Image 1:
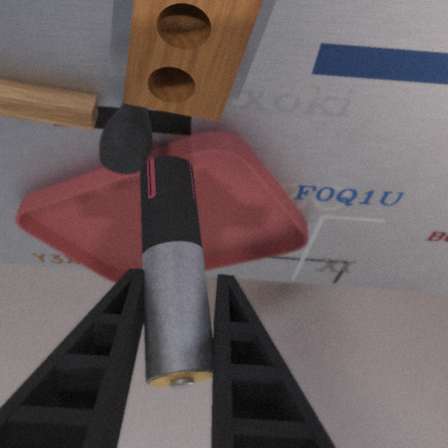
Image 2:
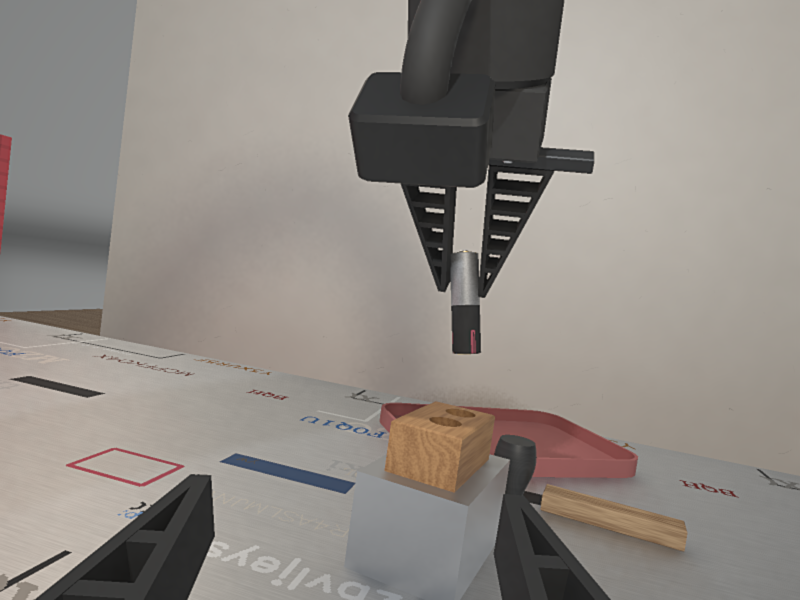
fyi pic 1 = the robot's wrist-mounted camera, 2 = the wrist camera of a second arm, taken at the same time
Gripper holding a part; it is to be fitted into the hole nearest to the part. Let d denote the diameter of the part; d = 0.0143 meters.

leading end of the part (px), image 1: [166, 170]
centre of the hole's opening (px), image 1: [171, 85]
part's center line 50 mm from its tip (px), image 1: [181, 379]
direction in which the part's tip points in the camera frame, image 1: [-0.13, -0.77, 0.63]
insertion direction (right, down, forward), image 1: [0.04, -0.73, 0.68]
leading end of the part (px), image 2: [466, 353]
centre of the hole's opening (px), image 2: [460, 413]
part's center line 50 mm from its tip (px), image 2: [464, 253]
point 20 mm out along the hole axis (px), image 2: [466, 372]
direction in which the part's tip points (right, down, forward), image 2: [0.02, 1.00, -0.04]
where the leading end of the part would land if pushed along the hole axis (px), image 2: [458, 410]
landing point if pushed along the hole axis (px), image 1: [177, 97]
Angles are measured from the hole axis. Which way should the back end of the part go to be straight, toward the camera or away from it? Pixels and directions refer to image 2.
Toward the camera, by 4°.
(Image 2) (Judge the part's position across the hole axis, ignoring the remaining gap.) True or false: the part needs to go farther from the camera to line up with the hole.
False
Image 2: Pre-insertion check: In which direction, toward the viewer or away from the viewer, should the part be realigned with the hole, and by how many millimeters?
Toward the viewer, 5 mm
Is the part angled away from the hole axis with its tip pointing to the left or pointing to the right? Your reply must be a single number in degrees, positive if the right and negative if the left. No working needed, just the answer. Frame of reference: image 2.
10
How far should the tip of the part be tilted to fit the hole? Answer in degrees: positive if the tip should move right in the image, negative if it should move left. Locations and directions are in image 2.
-10°
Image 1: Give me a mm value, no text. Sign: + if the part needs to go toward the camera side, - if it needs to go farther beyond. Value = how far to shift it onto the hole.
5
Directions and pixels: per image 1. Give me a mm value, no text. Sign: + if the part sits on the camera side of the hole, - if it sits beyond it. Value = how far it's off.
-5
